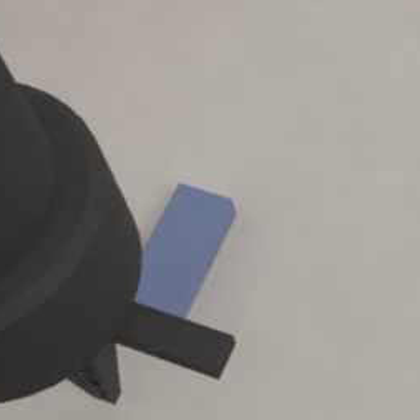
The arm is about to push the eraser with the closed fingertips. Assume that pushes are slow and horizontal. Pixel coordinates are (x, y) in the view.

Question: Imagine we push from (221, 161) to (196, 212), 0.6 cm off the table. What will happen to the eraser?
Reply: It slides along with almost no turn.

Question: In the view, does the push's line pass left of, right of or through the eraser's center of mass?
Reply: Through it

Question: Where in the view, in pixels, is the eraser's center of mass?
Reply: (176, 259)

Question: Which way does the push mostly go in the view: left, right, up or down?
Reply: down
